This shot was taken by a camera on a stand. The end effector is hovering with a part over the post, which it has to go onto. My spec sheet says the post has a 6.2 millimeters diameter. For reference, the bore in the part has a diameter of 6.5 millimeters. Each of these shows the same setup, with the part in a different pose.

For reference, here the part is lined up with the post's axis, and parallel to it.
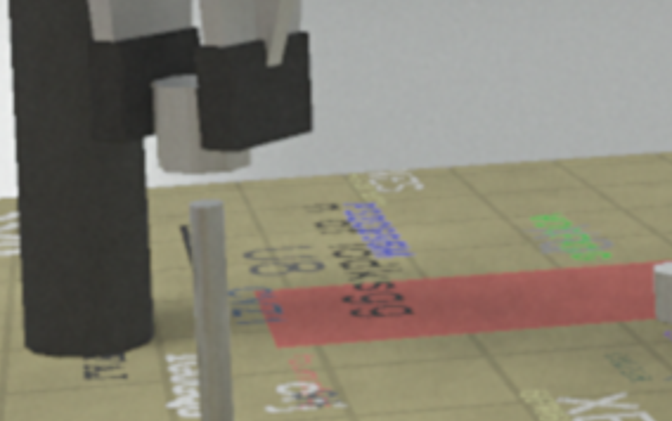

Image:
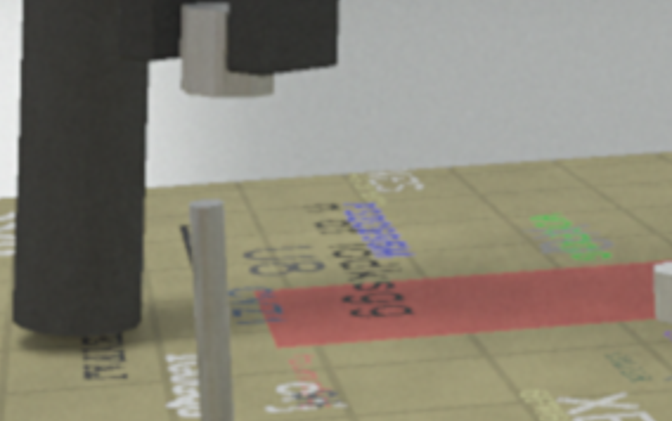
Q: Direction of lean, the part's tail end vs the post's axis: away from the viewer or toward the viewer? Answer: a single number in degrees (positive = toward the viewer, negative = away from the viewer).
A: 0

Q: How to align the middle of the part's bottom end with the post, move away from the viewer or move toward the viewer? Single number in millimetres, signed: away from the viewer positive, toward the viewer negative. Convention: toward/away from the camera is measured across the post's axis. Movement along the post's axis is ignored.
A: -4.3

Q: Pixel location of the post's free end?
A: (206, 203)

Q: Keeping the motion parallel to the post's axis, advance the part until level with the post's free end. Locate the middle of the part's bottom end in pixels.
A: (232, 197)
